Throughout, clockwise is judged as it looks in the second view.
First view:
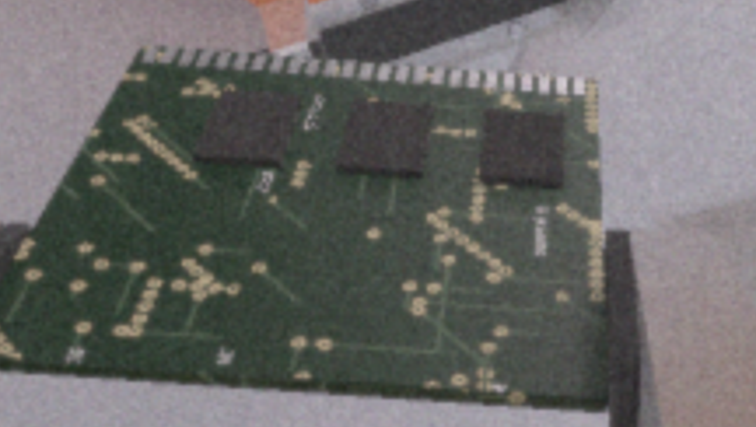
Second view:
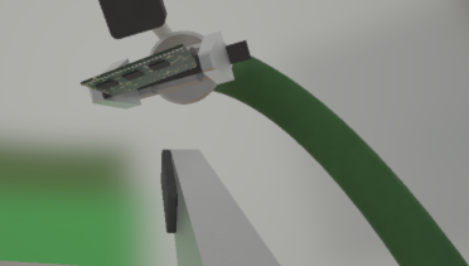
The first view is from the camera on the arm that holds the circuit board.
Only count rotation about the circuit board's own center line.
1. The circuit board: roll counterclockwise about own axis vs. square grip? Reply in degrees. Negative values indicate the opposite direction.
4.4
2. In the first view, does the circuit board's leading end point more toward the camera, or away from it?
Away
